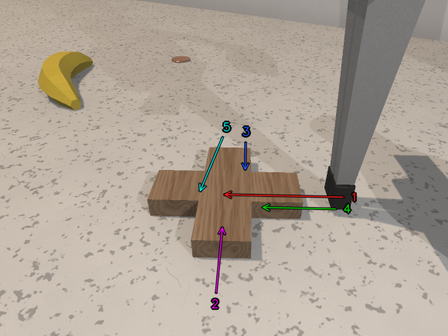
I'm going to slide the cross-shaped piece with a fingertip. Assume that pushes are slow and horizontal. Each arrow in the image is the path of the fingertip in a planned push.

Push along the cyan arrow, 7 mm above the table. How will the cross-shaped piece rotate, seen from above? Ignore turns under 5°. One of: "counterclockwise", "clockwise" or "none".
counterclockwise
